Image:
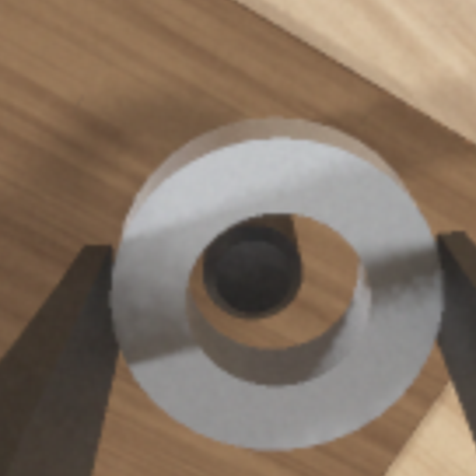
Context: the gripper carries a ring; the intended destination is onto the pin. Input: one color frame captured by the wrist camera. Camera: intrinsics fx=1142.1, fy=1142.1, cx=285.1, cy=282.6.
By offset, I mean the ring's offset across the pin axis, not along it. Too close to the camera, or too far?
Too close.
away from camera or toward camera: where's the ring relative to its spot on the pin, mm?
toward camera, 1.9 mm
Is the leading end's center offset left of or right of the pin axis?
Right
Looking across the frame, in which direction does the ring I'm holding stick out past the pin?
To the right.
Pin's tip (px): [253, 277]
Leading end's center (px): [273, 269]
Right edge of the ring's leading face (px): [426, 251]
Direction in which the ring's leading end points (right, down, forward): [-0.06, -0.34, 0.94]
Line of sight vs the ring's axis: 19.6°
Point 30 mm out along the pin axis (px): [262, 372]
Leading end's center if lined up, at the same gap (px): [254, 285]
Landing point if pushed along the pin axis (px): [272, 261]
